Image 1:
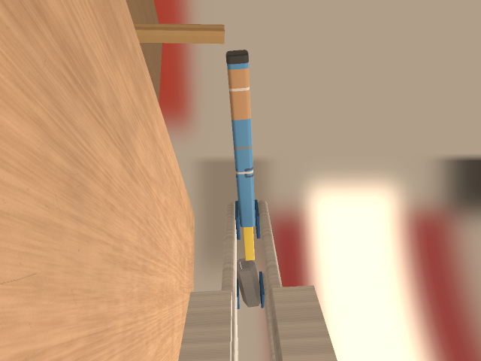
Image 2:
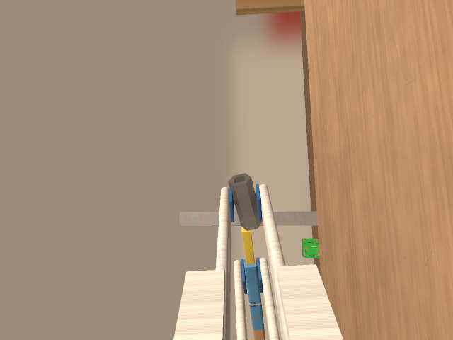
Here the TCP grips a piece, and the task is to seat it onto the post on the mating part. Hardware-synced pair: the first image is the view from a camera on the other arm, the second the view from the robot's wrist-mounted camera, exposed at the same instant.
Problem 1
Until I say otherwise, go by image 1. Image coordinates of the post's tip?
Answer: [249, 257]

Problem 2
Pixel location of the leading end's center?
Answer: [244, 264]

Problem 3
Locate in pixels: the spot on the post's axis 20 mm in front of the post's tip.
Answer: [251, 277]

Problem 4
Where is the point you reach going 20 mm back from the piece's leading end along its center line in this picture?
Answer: [249, 284]

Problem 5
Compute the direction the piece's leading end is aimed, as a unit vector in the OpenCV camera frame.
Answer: [-0.19, -0.84, -0.51]

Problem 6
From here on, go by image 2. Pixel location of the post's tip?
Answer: [246, 227]

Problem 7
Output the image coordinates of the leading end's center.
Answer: [251, 224]

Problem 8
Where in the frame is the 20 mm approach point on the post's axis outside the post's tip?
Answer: [243, 203]

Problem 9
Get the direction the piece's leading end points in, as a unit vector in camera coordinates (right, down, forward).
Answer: [0.25, 0.84, 0.47]

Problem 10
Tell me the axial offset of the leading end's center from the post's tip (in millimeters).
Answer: 4

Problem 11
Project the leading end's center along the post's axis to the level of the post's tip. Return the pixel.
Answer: [252, 228]

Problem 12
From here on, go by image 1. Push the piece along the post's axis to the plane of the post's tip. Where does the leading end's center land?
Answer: [243, 260]

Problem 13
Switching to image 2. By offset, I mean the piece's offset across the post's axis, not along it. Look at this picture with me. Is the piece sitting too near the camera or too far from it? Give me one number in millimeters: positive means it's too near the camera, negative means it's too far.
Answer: +2 mm

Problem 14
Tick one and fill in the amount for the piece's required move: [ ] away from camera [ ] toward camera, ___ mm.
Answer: Away from camera, 2 mm

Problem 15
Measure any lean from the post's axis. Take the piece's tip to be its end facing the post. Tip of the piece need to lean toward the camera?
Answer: Yes

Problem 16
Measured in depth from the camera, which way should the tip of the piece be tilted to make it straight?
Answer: Toward the camera

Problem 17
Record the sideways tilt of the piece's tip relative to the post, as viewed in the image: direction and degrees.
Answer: Right, 6.9°

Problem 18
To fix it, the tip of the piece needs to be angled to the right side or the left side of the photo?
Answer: It needs to be angled to the left side.
